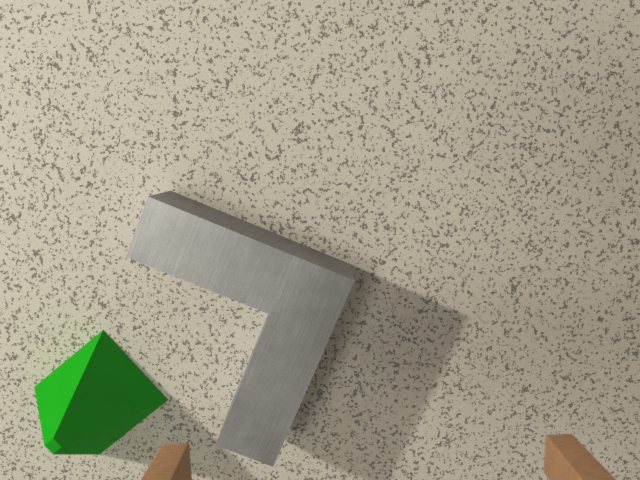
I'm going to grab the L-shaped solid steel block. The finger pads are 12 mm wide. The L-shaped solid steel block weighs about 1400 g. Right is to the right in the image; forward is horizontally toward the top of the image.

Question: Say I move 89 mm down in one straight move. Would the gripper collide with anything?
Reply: No.

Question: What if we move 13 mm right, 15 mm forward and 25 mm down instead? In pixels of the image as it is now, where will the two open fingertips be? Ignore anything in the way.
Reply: [248, 372] and [554, 364]
